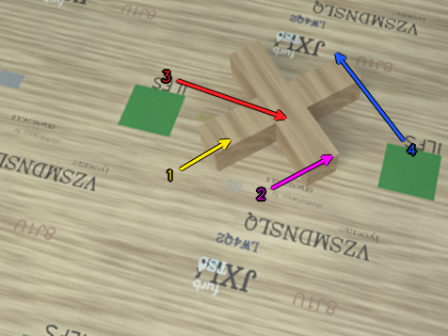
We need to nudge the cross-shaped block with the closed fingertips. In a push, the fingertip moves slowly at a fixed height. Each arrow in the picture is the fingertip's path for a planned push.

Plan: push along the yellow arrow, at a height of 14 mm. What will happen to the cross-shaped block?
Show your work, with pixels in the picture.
The push goes from (181, 169) to (228, 140).
In the picture, it goes mostly right.
The center of mass is at (282, 112).
The push's line passes through the center of mass.
Pushing right, through the center of mass, slides it with almost no turn.
Answer: It slides along with almost no turn.
